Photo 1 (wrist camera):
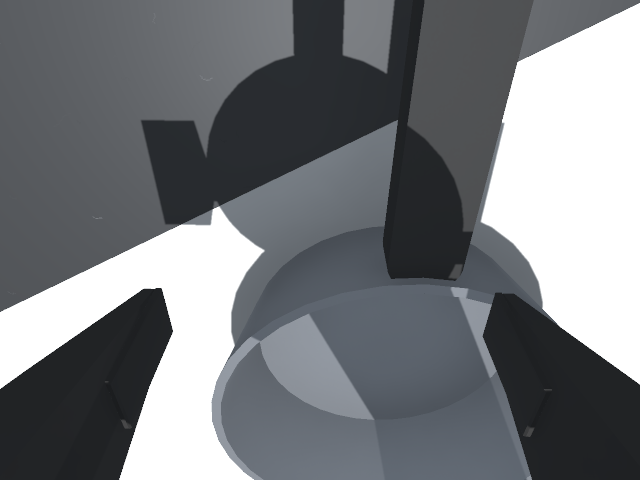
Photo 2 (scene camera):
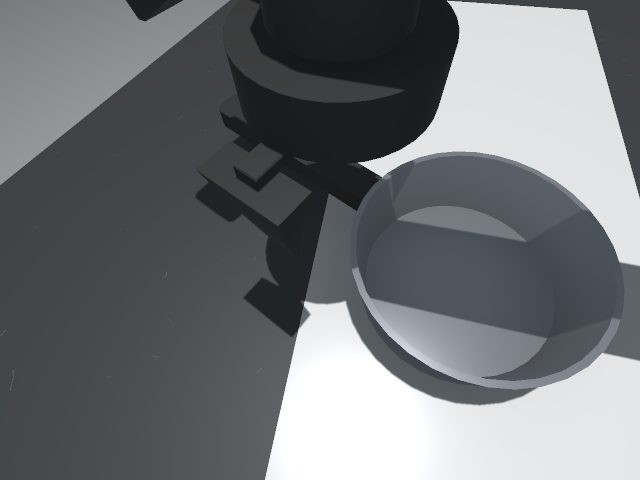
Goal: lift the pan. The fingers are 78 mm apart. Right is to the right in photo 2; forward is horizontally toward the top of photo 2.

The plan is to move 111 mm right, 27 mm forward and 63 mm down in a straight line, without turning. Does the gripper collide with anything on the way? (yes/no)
yes
